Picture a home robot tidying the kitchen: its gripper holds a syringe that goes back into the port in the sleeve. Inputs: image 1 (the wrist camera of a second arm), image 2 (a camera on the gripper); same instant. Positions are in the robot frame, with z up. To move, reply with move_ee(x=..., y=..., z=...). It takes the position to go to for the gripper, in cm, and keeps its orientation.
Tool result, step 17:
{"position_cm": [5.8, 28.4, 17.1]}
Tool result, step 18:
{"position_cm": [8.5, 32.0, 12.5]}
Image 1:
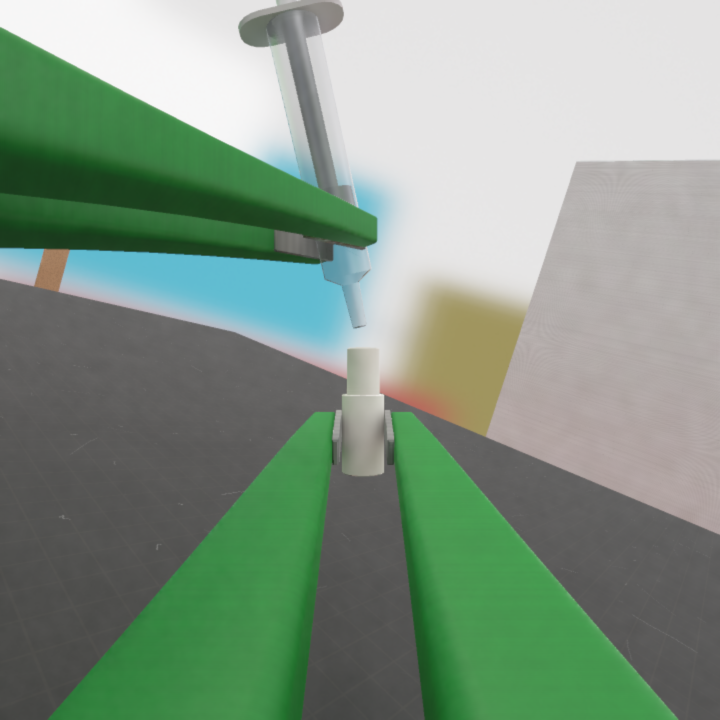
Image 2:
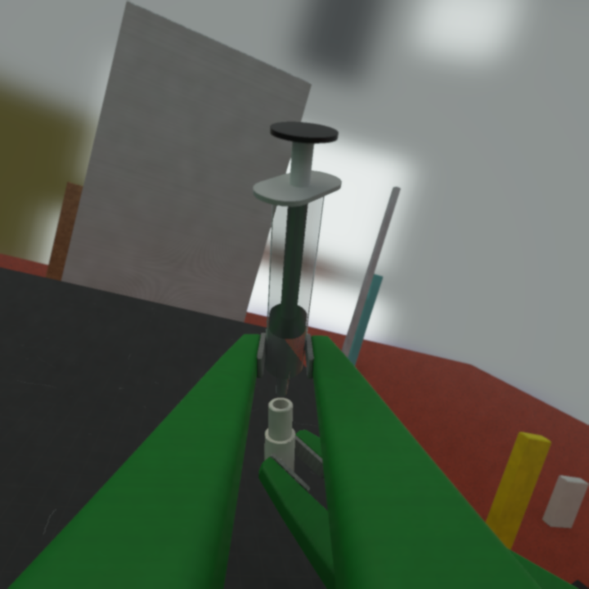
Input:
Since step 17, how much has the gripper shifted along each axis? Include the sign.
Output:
[2.7, 3.6, -4.6]
